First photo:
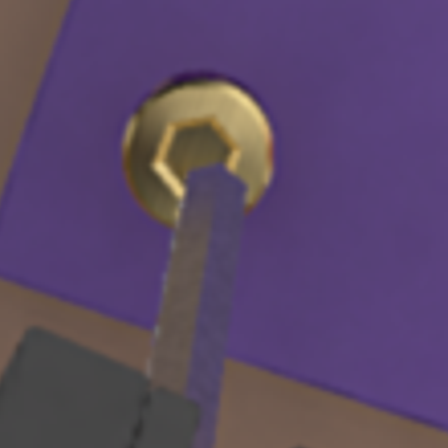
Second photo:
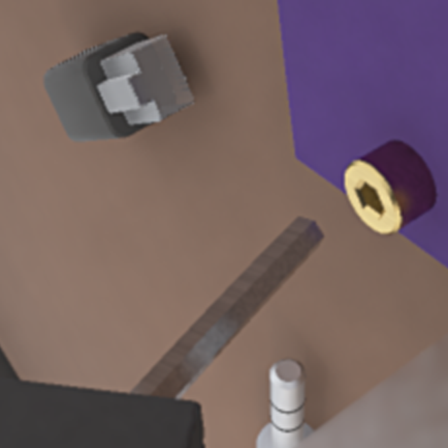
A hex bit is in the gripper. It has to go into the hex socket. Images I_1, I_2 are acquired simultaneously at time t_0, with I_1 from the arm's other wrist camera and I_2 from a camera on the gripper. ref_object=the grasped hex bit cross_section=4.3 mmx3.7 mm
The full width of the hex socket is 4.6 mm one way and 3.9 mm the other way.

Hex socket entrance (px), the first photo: (197, 157)
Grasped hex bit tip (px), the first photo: (214, 192)
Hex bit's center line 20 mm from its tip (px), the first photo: (185, 367)
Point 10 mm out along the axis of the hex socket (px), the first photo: (194, 182)
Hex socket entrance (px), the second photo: (369, 199)
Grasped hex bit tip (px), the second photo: (310, 229)
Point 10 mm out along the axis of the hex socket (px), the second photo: (301, 241)
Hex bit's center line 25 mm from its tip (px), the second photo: (168, 381)
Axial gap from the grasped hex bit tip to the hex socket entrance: 0.0089 m
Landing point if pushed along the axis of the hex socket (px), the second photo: (371, 192)
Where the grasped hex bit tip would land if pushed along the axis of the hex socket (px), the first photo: (215, 170)

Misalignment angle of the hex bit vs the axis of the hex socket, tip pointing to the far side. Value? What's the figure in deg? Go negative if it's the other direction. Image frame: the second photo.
13.3

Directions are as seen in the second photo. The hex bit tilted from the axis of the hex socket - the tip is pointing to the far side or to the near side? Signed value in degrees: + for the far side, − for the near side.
13.3

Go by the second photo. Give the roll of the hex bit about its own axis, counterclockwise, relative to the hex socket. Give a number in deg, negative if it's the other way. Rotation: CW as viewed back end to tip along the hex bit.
5.9

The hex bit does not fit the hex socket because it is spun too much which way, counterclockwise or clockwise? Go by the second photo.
counterclockwise

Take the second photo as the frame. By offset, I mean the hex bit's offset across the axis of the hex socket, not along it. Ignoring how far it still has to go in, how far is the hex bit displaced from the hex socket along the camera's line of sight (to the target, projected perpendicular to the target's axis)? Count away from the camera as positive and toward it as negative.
-1.2 mm

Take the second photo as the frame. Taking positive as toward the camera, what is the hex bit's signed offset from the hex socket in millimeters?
+1.2 mm

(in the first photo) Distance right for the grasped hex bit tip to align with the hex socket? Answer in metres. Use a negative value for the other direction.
-0.0011

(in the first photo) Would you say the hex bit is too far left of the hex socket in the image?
No
